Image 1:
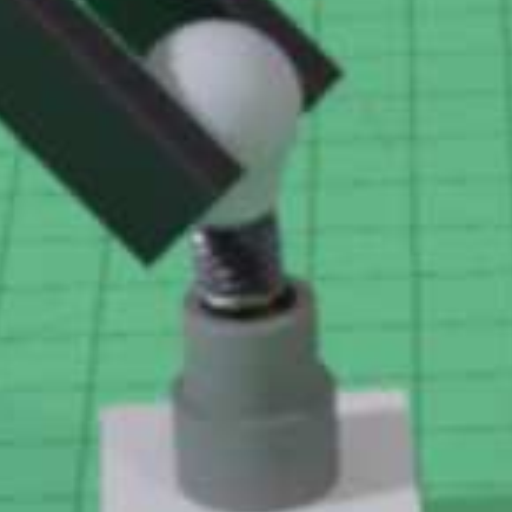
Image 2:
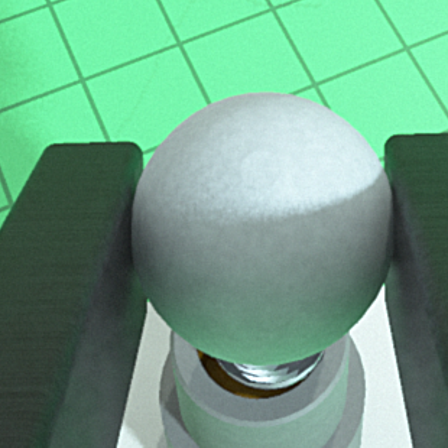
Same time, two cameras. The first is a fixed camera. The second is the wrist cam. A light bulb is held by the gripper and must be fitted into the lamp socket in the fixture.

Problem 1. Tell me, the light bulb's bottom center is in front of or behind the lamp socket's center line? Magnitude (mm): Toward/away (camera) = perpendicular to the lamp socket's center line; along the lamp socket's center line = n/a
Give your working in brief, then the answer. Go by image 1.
Image 1: bottom at (242, 288), lamp socket at (248, 298)
Image 2: bottom at (269, 329), lamp socket at (260, 335)
Let g be the gap along the axis, d the offset away from image 1's camera, and s the offset to the right in image 1
s ≈ -0.7 mm
In image 1 it looks 1.4 mm out along the axis: 0.88 g + 0.47 d = 1.4
In image 2 it looks 0.9 mm across the axis (right is positive): -0.92 d - 0.4 s = 0.9
Solving: g = 2.0 mm, d = -0.7 mm
Answer: 0.7 mm in front
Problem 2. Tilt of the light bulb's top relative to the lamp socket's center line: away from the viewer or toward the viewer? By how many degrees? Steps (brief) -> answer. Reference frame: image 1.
If it were straight, the light bulb would be seen about 62° from end-on
It's seen about 65° from end-on
Its top leans 65 - 62 = 3° away from the viewer, so its bottom points toward the viewer
Answer: 3 deg away
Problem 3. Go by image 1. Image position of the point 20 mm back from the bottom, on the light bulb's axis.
(221, 147)
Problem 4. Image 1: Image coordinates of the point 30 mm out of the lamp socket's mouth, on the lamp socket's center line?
(236, 88)
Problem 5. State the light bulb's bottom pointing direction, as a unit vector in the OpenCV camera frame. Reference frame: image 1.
[0.14, 0.87, 0.46]
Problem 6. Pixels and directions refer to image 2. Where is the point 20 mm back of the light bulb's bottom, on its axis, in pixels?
(265, 251)
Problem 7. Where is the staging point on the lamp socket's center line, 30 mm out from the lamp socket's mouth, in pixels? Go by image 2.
(252, 181)
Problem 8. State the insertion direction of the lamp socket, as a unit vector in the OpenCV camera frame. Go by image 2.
[-0.03, 0.66, 0.75]
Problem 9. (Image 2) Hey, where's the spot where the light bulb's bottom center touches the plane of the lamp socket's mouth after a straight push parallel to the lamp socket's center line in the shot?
(269, 337)
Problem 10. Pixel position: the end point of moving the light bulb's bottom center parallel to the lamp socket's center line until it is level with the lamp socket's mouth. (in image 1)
(243, 301)
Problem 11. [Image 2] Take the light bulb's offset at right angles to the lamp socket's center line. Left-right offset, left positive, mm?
-0.9 mm
